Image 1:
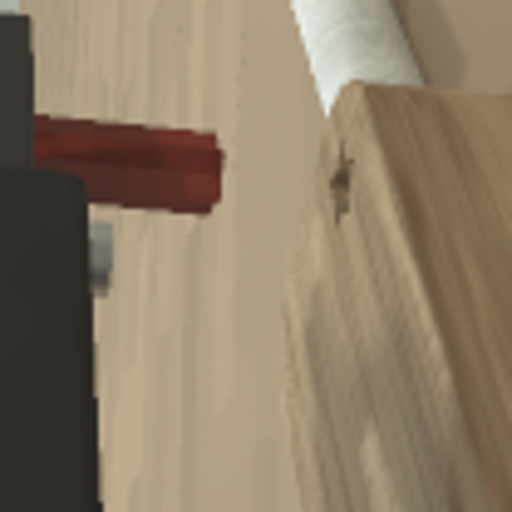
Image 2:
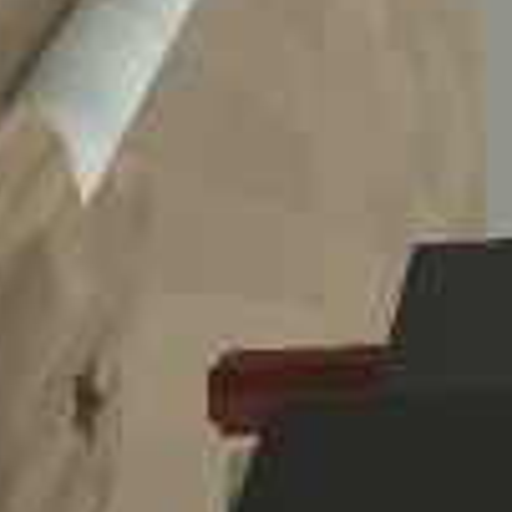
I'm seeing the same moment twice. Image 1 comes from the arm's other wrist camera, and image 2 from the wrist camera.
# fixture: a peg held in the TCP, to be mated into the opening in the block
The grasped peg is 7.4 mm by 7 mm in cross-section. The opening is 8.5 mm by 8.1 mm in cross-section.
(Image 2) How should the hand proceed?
It's lined up and straight, so push it straight in.
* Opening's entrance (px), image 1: (341, 186)
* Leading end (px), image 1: (218, 175)
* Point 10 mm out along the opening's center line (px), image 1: (231, 176)
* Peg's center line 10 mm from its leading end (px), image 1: (108, 164)
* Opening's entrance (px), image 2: (86, 401)
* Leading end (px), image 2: (215, 394)
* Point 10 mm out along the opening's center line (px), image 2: (201, 395)
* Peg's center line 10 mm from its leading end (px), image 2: (330, 389)
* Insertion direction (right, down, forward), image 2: [-1.00, 0.05, 0.02]
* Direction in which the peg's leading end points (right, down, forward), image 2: [-1.00, 0.05, 0.02]
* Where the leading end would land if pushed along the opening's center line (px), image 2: (86, 401)
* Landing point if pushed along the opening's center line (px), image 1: (341, 187)
